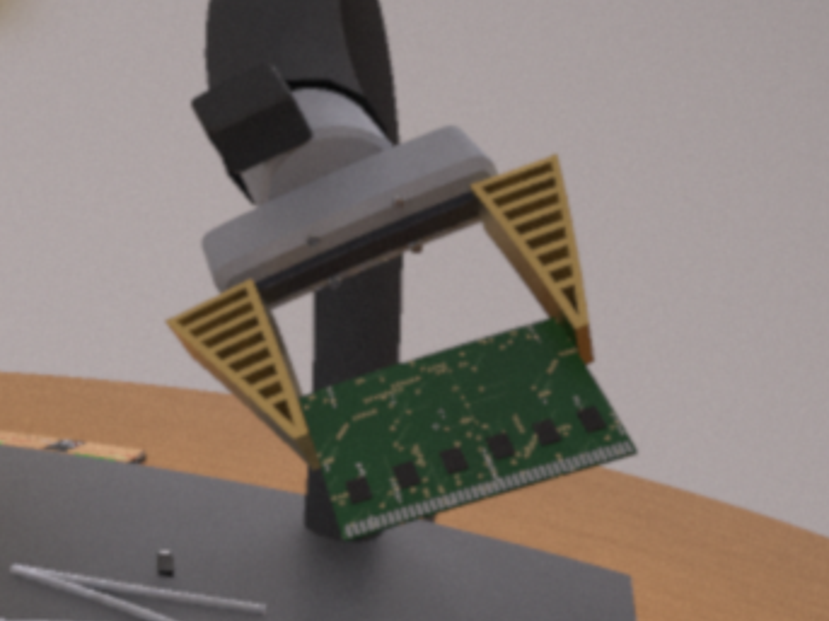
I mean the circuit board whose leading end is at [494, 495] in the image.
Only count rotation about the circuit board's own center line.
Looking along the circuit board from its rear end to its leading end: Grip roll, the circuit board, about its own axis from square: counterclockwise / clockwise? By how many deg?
Counterclockwise, 6 deg
